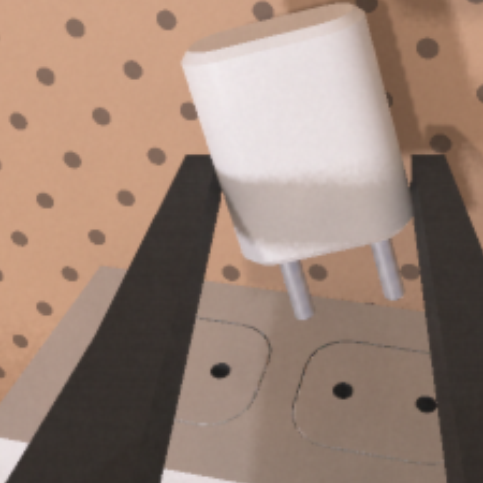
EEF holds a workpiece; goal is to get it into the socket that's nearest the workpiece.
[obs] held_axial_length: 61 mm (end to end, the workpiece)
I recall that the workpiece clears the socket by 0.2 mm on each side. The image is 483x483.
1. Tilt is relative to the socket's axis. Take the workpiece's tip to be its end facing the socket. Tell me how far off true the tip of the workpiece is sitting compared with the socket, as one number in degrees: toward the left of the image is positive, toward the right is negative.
-15°
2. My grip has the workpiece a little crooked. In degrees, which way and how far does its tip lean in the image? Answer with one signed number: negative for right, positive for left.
-15°
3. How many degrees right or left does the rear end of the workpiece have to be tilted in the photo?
15° right.
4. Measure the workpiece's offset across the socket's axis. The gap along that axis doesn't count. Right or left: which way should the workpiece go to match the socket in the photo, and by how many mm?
Right, 8 mm
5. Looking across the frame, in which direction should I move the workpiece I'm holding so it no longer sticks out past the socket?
To the right.
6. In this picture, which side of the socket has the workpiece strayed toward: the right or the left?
It has strayed toward the left.
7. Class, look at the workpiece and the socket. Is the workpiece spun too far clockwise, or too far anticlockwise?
anticlockwise
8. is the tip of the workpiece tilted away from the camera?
no
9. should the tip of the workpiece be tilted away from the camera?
yes
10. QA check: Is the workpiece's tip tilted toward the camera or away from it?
The tip is tilted 7° toward the camera.
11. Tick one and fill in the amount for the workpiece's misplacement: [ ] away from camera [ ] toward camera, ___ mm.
Toward camera, 6 mm
